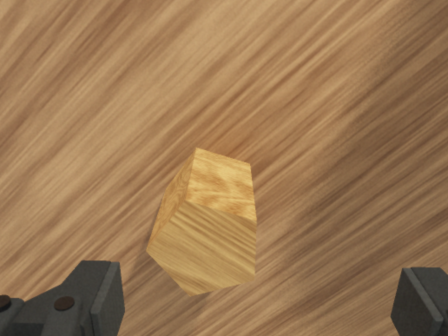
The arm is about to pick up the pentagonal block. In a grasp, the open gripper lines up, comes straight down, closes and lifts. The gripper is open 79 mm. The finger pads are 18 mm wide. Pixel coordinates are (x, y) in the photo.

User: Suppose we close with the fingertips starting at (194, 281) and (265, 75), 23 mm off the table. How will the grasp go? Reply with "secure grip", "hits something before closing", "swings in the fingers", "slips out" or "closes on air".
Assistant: secure grip
